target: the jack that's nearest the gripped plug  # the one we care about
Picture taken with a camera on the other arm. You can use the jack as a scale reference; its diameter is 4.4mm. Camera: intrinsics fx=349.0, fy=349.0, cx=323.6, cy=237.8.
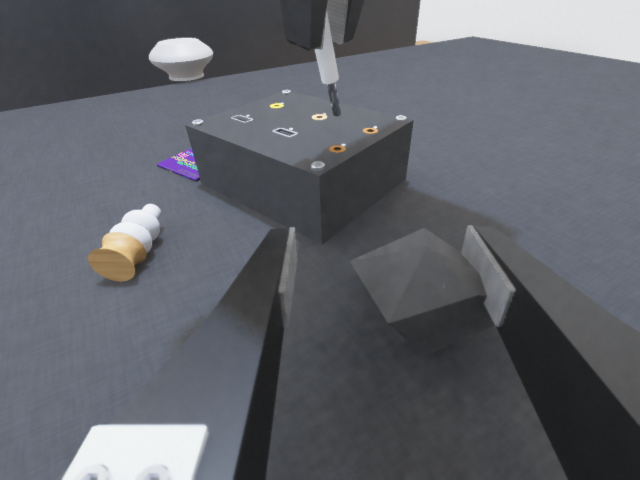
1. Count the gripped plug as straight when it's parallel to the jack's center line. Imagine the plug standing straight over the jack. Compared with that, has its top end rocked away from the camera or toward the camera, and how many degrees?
Toward the camera, 11 degrees.
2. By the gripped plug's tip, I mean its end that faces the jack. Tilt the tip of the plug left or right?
Left
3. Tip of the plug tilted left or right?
Right
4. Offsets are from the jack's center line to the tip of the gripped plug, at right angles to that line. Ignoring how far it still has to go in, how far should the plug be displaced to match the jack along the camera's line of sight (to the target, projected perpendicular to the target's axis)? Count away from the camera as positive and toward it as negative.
-6.2 mm
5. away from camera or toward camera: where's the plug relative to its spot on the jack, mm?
away from camera, 6.2 mm
